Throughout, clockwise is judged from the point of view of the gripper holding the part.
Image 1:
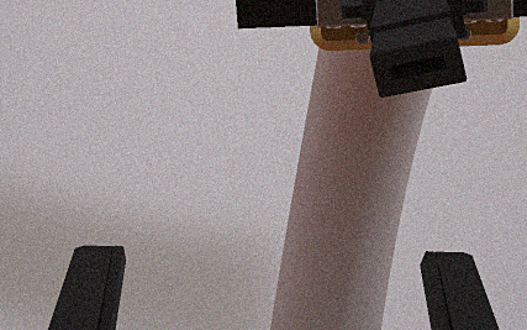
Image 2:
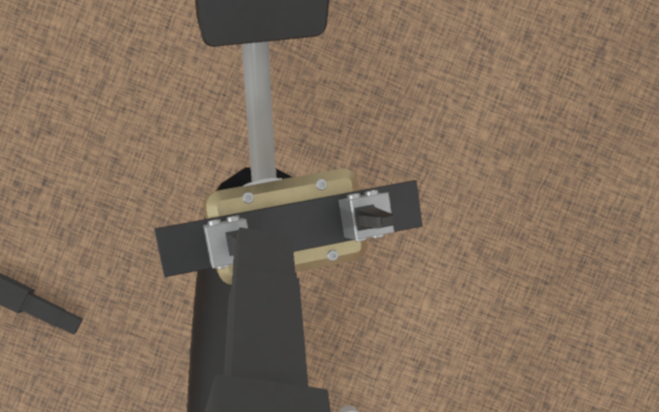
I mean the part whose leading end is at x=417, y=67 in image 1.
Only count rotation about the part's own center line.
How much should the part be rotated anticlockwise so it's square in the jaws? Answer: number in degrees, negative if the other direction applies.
+10

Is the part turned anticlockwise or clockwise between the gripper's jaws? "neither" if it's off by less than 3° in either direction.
clockwise

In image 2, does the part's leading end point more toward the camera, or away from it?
away
